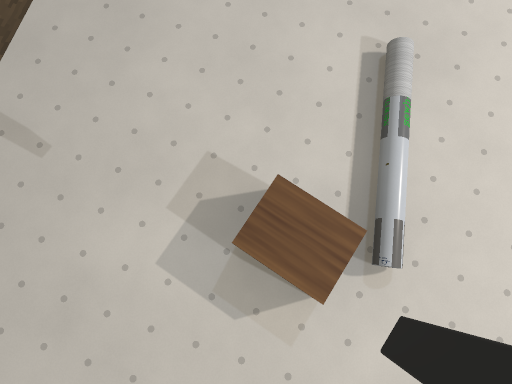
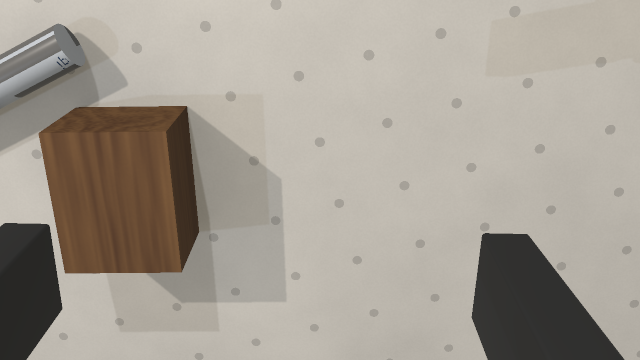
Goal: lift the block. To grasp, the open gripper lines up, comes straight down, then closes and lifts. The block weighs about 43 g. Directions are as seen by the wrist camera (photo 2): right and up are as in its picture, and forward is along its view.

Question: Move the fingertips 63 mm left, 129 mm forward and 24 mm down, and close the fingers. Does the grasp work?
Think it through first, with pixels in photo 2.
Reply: Open fingertips: (36, 282) and (233, 286)
Their height above the table: 14 mm
Way in: clear.
Between the pads: nothing. They close 6 mm to the side of it.
Answer: No.
